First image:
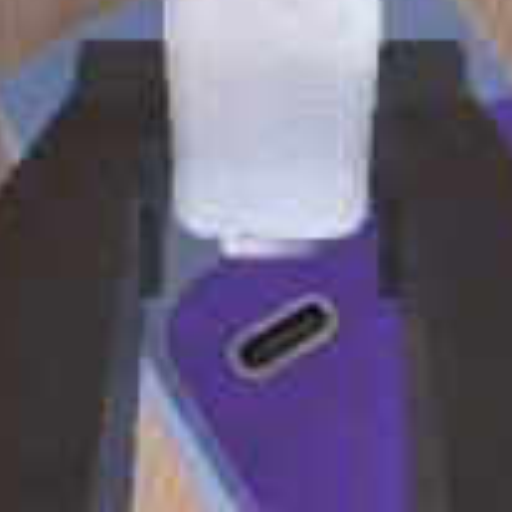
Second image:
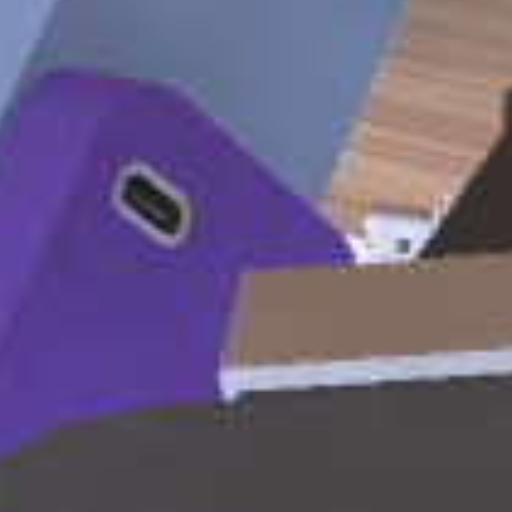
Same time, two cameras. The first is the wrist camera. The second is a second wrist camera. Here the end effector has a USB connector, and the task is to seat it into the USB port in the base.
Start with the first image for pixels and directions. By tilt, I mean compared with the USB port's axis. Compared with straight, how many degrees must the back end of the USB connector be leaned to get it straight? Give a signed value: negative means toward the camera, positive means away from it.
-7°
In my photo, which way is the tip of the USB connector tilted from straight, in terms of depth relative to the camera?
Toward the camera
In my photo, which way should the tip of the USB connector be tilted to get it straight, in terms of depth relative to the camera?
Away from the camera
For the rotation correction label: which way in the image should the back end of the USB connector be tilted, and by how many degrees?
Left, 4°
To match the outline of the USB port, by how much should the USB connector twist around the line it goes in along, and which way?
Anticlockwise, 32°.
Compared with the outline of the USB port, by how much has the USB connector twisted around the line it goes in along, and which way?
Clockwise, 32°.
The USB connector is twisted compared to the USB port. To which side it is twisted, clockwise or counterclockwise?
Clockwise
